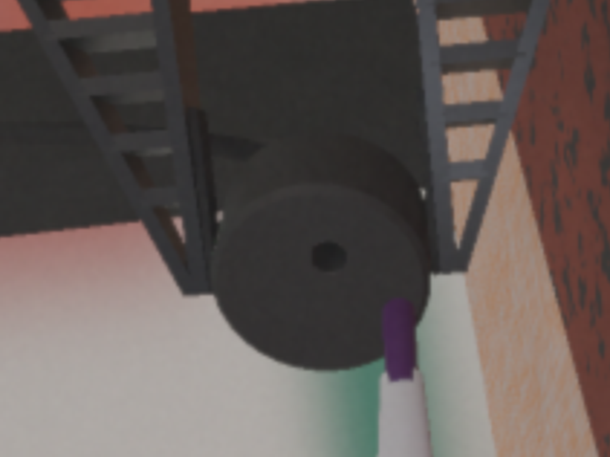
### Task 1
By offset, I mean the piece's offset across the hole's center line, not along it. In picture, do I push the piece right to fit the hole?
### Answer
No

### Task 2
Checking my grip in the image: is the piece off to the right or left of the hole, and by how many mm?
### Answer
Right, 11 mm

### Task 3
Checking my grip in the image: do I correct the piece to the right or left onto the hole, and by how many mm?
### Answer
Left, 11 mm

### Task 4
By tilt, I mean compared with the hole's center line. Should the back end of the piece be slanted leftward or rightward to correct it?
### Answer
It should be slanted leftward.

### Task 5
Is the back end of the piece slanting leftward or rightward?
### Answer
It slants rightward.

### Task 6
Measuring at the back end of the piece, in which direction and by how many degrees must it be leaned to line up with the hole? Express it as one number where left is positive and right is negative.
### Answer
+2°

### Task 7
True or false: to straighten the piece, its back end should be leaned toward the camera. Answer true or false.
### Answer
true

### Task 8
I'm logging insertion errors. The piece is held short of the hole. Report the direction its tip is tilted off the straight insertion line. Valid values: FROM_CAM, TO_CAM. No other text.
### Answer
TO_CAM

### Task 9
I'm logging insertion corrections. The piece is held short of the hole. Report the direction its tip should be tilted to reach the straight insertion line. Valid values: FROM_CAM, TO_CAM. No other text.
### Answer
FROM_CAM

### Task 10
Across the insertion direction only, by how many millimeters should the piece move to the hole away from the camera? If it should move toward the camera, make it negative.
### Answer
-2 mm

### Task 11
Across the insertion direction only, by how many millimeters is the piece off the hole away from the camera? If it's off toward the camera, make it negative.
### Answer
+2 mm
